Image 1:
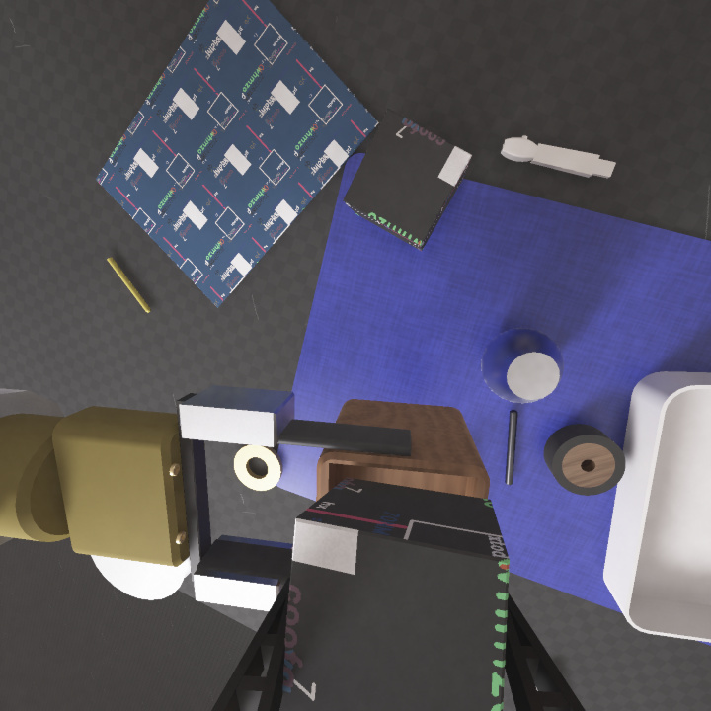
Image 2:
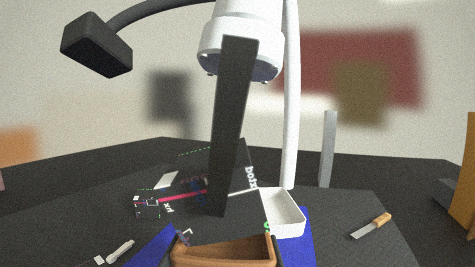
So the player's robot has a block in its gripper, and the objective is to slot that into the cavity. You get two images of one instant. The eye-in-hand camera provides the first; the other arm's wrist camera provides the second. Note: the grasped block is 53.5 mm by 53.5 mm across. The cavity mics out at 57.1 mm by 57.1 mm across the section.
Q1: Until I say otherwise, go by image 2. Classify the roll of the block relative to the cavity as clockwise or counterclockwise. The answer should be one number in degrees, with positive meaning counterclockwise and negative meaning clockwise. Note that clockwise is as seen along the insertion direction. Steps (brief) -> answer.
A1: Across its leading end, its midline runs from x=193, y=222 to x=262, y=206
Matched to the cavity, that would run from x=193, y=221 to x=263, y=207
So it's rolled about 2° counterclockwise
Answer: 2
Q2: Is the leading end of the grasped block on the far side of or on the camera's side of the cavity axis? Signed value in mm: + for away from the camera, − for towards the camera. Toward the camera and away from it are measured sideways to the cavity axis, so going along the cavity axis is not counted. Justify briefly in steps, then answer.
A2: Image 2: leading end at x=227, y=215, cavity at x=225, y=233
Image 1: leading end at x=410, y=561, cavity at x=396, y=533
Let g be the gap along the axis, d the offset away from image 2's camera, and s the offset to the right in image 2
s ≈ 1.3 mm
In image 2 it looks 13.1 mm out along the axis: 0.82 g + 0.57 d = 13.1
In image 1 it looks 5.0 mm across the axis (right is positive): 1.0 d + 0.01 s = 5.0
Solving: g = 12.5 mm, d = 5.0 mm
Answer: 5.0
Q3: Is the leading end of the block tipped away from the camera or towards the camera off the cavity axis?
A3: Away
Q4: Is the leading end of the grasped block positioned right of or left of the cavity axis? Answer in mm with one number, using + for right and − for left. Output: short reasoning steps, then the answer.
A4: Leading end at x=227, y=215, cavity at x=225, y=233
Gap along the axis ≈ 12.5 mm
Pushed straight in, it lands at x=227, y=229
Its miss has a component of 1.7 px right
Scale that way ≈ 1.38 px/mm
Offset = 1.7 / 1.38 = 1.2 mm
Answer: 1.2
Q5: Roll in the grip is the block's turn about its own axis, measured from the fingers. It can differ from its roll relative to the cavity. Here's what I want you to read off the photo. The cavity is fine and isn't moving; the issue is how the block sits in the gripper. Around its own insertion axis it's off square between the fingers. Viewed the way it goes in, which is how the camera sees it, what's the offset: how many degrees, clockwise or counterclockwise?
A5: 4 degrees clockwise
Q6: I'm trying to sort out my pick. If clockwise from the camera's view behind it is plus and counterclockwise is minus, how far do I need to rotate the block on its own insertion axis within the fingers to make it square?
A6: -4°
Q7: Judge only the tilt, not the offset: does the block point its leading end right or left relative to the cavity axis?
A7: Right
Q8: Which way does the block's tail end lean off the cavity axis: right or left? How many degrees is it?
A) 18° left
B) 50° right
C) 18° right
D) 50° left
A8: A
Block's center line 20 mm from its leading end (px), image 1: x=401, y=592
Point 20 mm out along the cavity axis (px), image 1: x=396, y=574
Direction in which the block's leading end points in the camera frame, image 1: [0.26, 0.09, 0.96]
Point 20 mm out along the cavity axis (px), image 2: x=225, y=209
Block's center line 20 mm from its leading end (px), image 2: x=218, y=193
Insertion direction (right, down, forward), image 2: [-0.04, 1.00, 0.06]
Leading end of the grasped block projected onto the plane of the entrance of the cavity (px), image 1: x=409, y=536
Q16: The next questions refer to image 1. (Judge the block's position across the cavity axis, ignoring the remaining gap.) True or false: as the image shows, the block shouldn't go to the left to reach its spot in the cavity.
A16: False
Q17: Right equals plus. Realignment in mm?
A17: -5.0 mm
